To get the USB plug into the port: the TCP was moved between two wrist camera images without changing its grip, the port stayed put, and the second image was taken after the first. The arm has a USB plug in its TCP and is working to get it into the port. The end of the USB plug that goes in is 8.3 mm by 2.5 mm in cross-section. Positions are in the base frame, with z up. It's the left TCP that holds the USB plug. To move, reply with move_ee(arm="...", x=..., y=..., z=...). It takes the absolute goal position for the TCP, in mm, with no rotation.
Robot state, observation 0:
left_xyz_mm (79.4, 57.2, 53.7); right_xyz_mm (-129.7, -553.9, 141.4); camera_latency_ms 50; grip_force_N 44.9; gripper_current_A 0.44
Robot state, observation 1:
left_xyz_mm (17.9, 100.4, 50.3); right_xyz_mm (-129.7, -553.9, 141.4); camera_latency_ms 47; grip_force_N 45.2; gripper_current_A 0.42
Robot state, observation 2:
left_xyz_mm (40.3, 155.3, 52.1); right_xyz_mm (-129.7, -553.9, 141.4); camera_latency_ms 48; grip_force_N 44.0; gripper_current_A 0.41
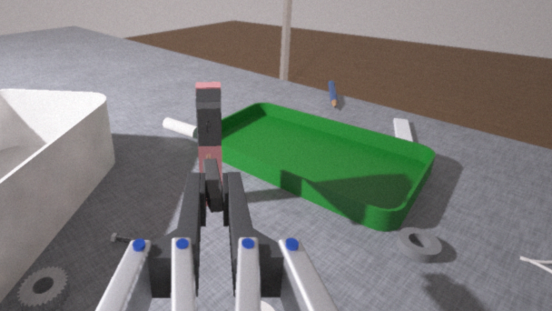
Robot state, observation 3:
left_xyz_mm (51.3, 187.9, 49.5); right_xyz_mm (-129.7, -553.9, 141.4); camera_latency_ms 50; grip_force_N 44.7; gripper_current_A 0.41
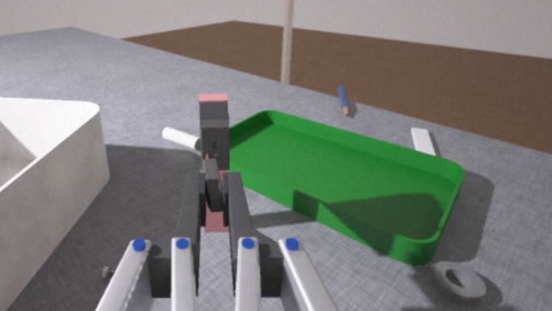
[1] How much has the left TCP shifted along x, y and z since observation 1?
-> (33.4, 87.5, -0.8)
